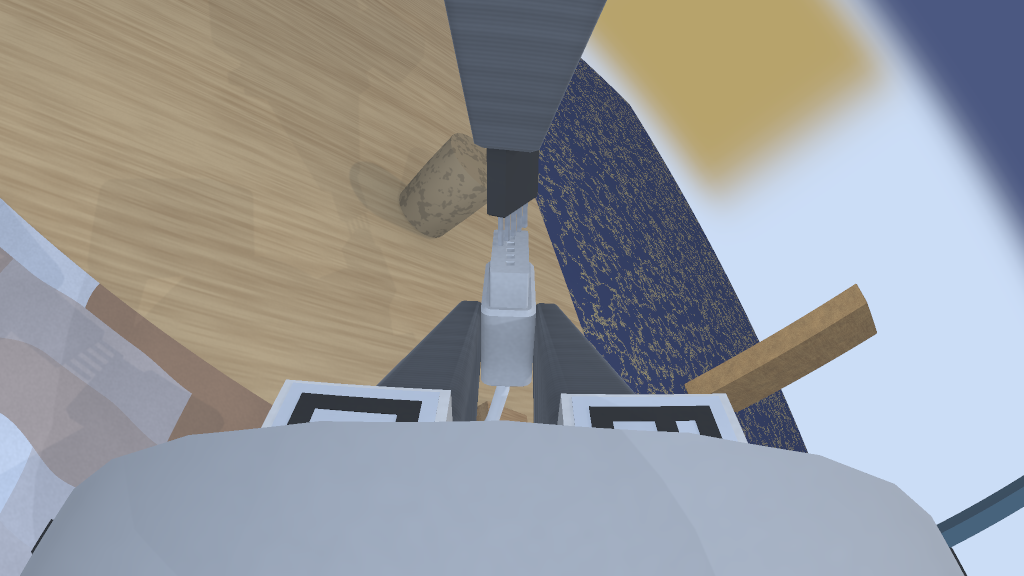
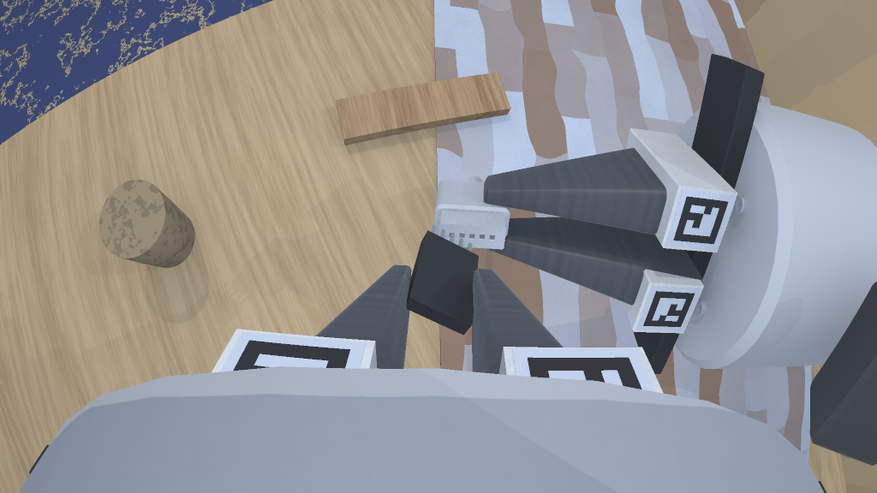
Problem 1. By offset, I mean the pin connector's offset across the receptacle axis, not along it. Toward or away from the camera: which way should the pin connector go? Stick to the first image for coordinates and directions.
Toward the camera
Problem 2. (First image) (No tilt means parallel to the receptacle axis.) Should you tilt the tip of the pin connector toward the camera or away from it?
away
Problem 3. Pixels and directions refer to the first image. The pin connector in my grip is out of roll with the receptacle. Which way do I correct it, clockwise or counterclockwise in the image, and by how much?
Counterclockwise, by 25°.
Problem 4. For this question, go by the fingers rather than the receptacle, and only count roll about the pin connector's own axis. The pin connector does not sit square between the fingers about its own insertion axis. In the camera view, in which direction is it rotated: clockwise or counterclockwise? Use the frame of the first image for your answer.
Clockwise
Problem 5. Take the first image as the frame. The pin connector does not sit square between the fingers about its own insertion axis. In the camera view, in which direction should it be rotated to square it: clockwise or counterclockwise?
Counterclockwise
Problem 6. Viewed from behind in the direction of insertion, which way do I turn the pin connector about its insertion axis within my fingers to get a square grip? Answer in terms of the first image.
Anticlockwise
